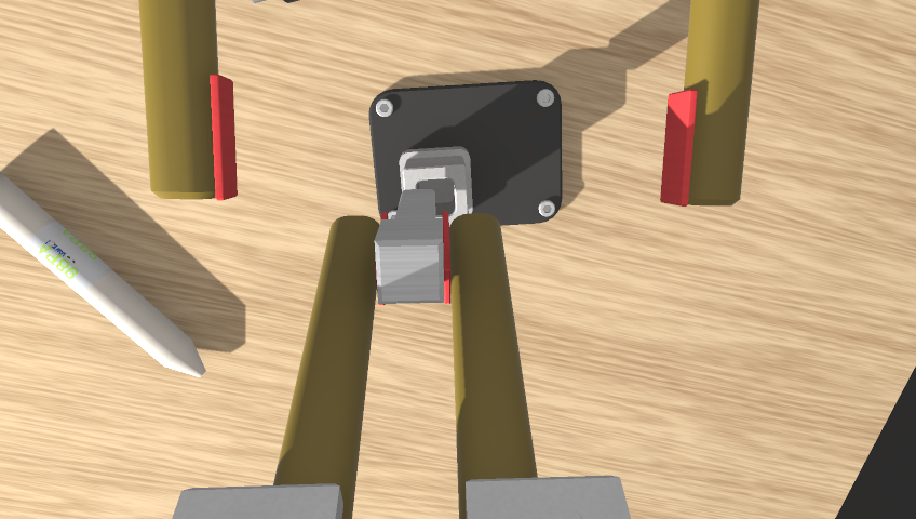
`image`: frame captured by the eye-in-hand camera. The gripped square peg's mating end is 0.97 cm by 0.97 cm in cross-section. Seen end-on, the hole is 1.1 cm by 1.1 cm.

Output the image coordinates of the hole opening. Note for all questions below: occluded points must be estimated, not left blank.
(436, 197)
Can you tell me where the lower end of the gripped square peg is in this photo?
(418, 205)
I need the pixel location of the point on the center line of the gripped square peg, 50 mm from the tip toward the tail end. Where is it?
(411, 261)
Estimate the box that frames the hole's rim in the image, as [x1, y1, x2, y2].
[416, 178, 455, 216]
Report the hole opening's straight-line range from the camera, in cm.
18.4 cm
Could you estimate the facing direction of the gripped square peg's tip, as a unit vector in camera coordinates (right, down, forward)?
[-0.03, -0.32, 0.95]
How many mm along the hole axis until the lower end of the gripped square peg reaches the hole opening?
Can't tell exactly when looking along the axis: probably 0 to 13 mm. A side view would settle it.
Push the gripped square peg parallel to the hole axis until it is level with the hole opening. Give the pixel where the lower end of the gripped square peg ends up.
(419, 200)
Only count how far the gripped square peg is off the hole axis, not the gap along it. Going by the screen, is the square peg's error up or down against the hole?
The error is down on the screen.
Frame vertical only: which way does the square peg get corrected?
Toward the top
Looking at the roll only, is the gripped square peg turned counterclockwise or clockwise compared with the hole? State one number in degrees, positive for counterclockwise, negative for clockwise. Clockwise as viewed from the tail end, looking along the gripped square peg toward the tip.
-3
